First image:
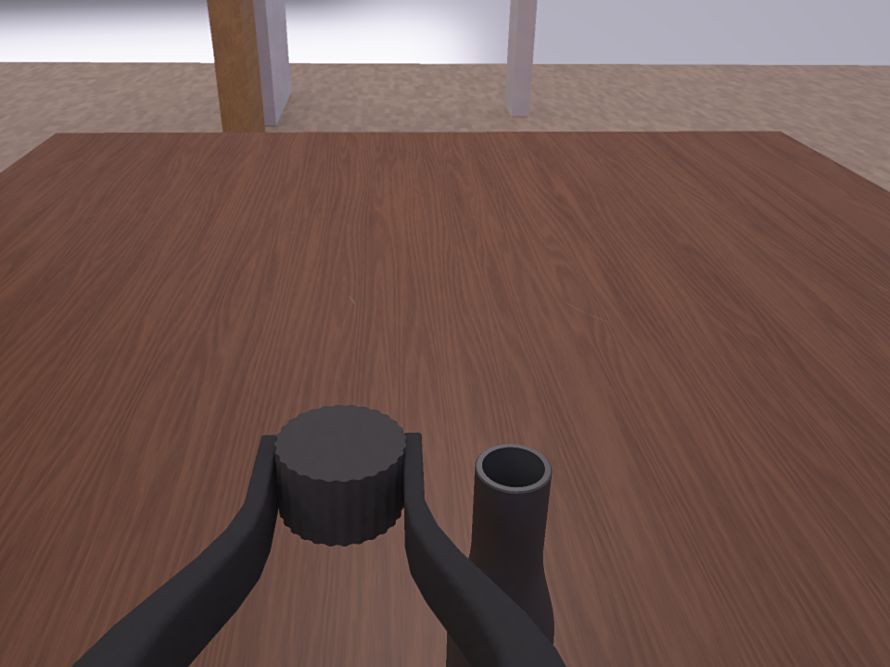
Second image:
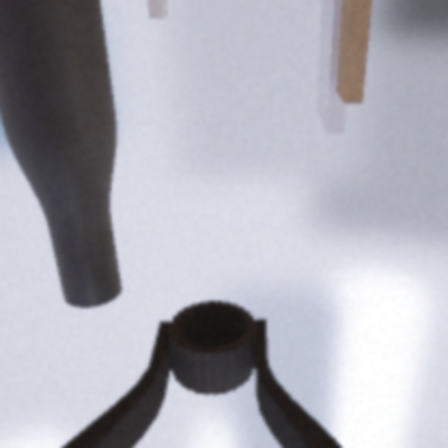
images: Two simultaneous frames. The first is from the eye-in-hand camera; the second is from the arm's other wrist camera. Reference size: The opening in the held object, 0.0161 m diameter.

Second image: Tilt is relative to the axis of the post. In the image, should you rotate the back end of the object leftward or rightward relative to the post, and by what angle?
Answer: Rightward, 2°
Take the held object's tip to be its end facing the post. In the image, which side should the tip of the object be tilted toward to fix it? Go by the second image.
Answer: Left
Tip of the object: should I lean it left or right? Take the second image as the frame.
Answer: Left.
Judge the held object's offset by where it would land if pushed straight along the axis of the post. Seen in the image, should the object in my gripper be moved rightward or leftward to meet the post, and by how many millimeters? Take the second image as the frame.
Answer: Leftward, 27.0 mm
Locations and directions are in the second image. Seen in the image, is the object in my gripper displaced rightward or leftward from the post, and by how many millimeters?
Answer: Rightward, 27.0 mm
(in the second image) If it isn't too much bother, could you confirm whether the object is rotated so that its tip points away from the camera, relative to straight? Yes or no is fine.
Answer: No
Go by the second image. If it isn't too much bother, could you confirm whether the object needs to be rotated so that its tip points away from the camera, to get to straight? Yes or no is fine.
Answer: Yes
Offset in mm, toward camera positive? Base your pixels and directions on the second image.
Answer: 17.9 mm
